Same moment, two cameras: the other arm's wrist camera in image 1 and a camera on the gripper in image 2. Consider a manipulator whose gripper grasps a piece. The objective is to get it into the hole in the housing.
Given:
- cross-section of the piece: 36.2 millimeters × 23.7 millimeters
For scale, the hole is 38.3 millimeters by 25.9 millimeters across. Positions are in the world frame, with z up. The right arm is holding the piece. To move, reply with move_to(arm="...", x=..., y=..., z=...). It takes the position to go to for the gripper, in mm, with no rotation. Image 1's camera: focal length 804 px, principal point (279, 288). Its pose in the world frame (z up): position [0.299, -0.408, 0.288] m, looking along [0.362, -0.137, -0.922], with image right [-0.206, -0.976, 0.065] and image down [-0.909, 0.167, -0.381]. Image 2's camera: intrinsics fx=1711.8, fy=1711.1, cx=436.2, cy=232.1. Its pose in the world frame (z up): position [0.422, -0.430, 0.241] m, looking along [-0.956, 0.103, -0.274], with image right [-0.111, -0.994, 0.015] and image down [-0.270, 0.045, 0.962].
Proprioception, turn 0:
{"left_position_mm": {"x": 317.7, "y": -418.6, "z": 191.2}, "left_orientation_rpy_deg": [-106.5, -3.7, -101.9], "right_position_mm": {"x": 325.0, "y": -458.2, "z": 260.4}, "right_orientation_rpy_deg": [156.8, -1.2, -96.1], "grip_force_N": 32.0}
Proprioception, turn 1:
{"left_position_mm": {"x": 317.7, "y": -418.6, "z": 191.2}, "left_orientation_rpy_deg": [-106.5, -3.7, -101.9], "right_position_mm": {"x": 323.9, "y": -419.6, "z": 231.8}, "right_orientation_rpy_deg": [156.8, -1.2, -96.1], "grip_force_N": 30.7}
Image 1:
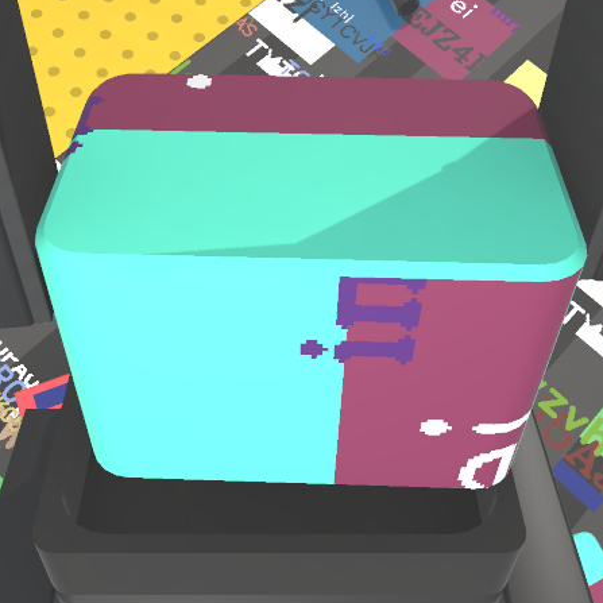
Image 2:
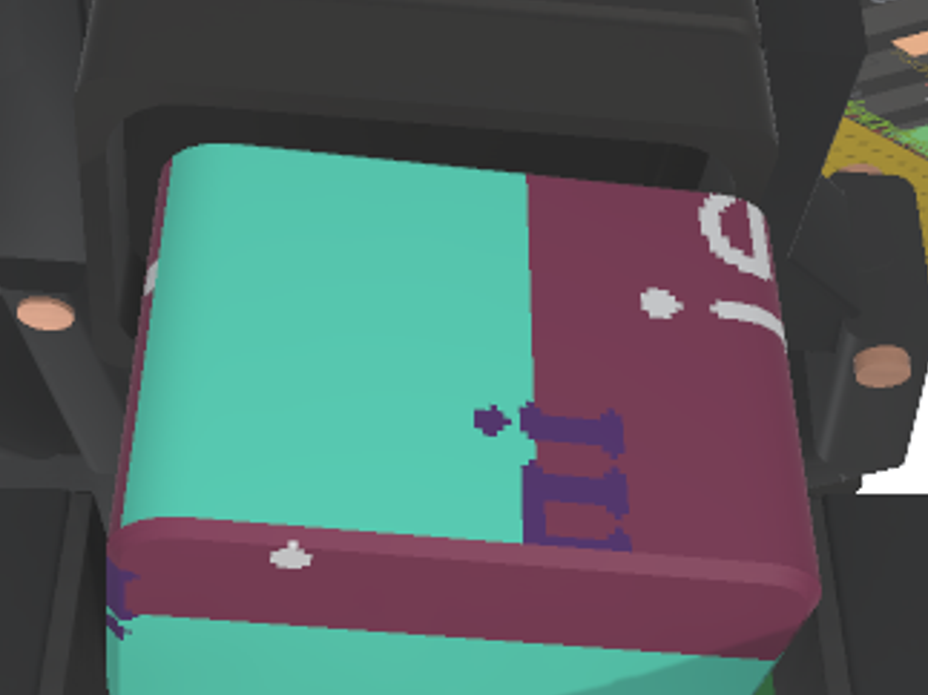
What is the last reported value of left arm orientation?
[-106.5, -3.7, -101.9]

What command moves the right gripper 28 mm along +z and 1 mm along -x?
move_to(arm="right", x=322.9, y=-419.6, z=259.8)

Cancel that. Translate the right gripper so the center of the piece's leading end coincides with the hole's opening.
move_to(arm="right", x=321.8, y=-417.0, z=229.6)
